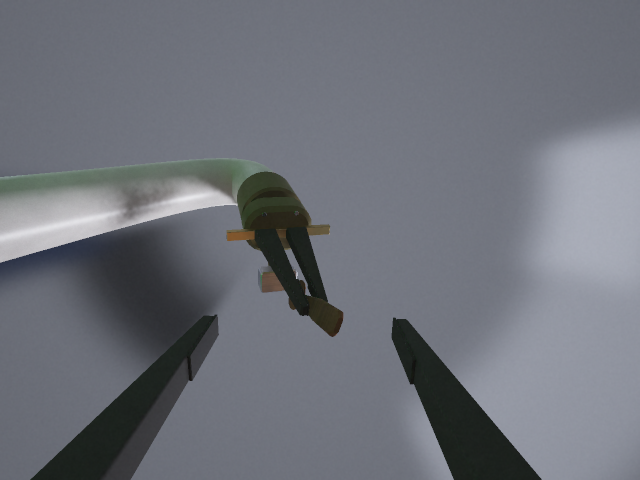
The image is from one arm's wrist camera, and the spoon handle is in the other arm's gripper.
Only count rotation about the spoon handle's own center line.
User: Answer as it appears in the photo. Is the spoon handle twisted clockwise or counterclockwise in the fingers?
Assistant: Clockwise

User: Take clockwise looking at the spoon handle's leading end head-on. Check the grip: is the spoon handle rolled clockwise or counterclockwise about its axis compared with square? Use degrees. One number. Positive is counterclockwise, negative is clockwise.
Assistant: -26.4
